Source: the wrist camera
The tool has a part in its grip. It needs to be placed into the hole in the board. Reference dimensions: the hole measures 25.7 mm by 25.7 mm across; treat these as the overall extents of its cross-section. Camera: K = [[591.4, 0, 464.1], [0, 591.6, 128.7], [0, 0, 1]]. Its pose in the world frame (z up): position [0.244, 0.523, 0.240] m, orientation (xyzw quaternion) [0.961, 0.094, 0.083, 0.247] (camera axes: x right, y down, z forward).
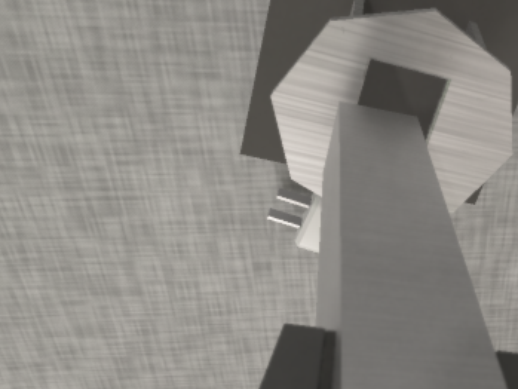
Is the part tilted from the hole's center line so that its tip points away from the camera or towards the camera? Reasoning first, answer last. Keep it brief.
If it were straight, the part would be seen about 31° from end-on
It's seen about 24° from end-on
Its rear end leans 31 - 24 = 7° towards the camera, so its tip points away from the camera
Answer: Away

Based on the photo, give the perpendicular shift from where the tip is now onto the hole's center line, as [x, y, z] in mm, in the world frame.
[7.7, 9.5, 0.0]

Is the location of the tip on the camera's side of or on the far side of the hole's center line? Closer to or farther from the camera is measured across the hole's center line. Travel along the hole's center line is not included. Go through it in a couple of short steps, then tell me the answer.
Tip at [369, 144], hole at [398, 105]
Gap along the axis ≈ 11.5 mm
Pushed straight in, it lands at [370, 126]
Its miss has a component of 22.1 px away from the camera
Scale that way ≈ 2.68 px/mm
Offset = 22.1 / 2.68 = 8.2 mm
Answer: Far side

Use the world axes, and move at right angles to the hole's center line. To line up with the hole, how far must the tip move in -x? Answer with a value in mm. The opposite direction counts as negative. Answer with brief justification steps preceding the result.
Move right ≈ 9.0 mm, along [0.99, 0.15, 0.00]
Move away from the camera ≈ -8.3 mm, along [0.15, -0.99, 0.00]
x: 9.0 × 0.99 + -8.3 × 0.15 = 7.7 mm
Answer: -7.7

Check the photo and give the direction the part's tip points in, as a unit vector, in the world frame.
[-0.06, -0.12, -0.99]
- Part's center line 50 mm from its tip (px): [380, 230]
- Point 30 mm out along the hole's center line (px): [400, 153]
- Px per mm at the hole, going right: 3.1
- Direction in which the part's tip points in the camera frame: [-0.19, -0.39, 0.90]
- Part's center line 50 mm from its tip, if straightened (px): [364, 250]
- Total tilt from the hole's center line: 8 degrees
